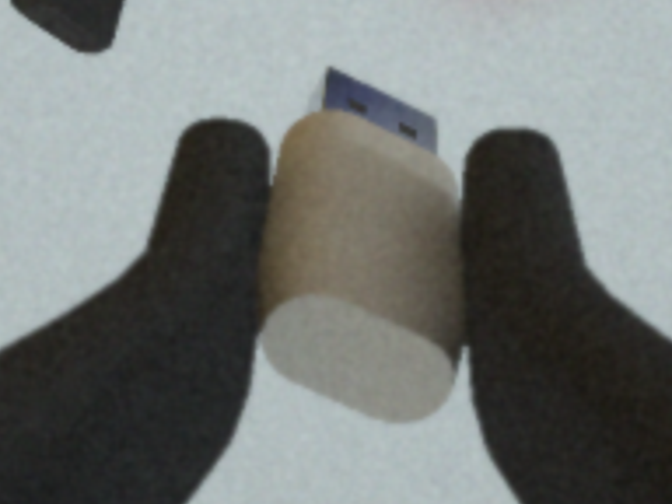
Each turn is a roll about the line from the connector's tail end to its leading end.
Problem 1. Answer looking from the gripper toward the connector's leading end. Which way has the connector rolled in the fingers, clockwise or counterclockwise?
Clockwise
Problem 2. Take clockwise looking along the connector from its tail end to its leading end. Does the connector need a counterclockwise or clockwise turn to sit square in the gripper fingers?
Counterclockwise
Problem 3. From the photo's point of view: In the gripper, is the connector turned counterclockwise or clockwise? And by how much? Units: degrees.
Clockwise, 26.6°
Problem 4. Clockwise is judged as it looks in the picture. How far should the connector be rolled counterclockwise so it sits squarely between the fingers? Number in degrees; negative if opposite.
26.6
